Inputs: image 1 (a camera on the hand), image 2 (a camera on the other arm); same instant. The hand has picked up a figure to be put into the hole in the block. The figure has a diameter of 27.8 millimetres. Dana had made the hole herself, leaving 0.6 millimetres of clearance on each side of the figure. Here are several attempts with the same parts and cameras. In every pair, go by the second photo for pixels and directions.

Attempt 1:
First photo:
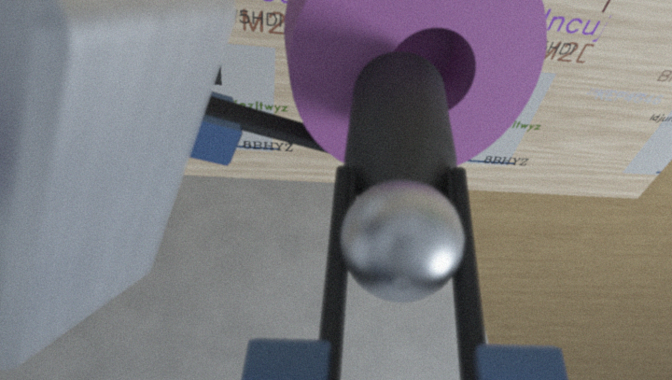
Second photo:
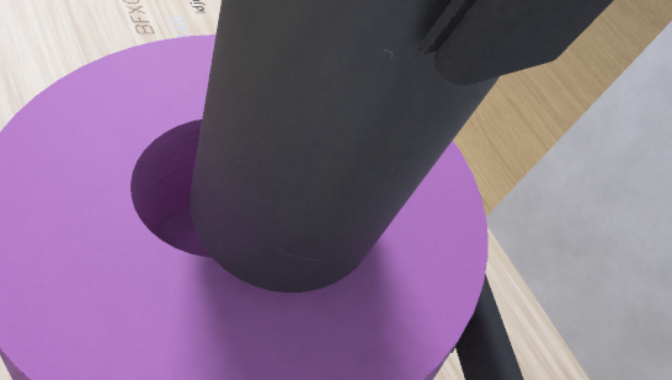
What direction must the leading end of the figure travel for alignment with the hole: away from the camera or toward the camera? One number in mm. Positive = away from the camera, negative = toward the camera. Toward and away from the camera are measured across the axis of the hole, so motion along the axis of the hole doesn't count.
6.2

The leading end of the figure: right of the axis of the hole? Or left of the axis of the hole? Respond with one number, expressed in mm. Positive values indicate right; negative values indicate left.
9.5

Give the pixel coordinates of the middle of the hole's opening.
(222, 182)

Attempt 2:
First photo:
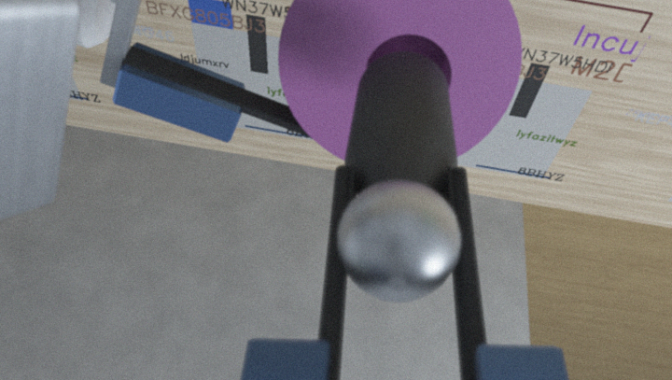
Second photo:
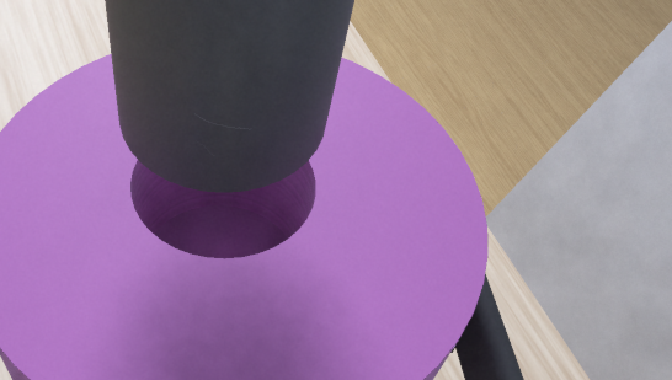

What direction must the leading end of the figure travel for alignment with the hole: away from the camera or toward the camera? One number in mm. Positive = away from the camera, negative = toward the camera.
2.5

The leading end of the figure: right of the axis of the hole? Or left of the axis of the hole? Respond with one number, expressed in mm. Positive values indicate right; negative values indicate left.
-0.5

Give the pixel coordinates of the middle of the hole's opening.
(222, 182)

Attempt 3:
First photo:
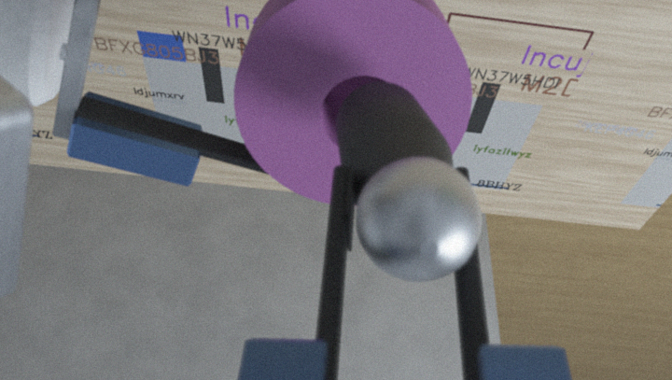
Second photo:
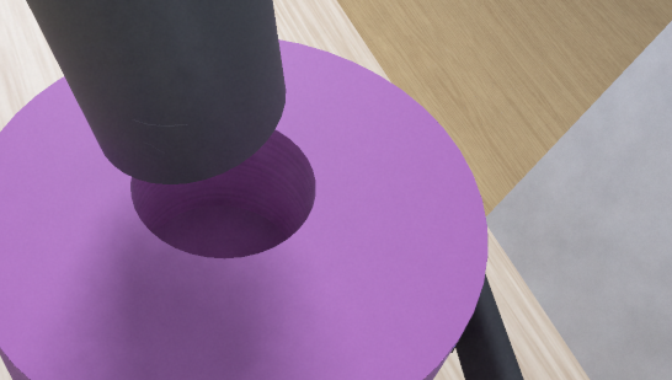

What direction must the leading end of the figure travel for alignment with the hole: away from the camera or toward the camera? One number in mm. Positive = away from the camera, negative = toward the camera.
-2.5

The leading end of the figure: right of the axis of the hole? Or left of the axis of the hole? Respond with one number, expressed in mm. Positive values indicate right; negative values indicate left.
-5.2

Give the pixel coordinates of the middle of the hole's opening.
(222, 182)

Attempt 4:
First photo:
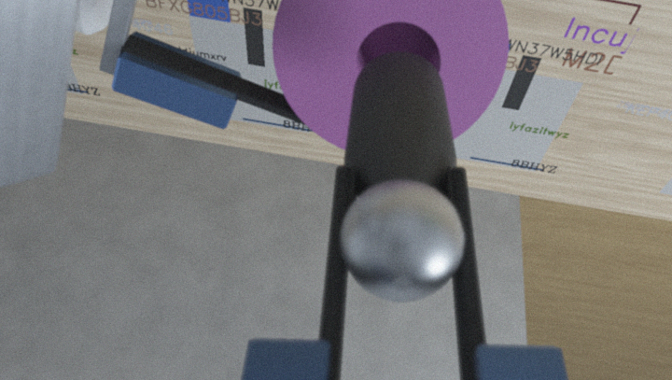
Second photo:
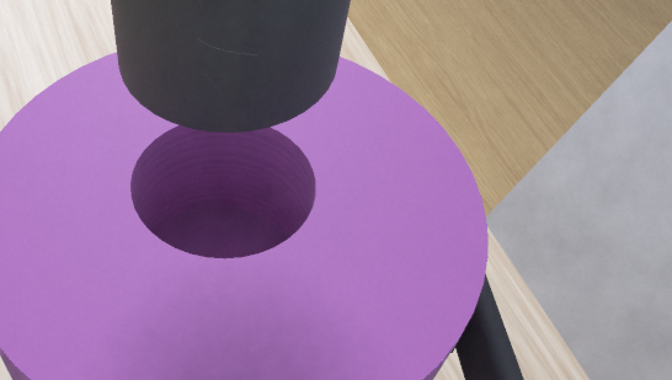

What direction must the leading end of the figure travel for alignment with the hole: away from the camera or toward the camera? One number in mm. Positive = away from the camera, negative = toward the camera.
0.2

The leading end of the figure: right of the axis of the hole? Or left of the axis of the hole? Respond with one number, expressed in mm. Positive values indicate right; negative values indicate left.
-0.1

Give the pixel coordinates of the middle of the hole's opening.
(222, 182)
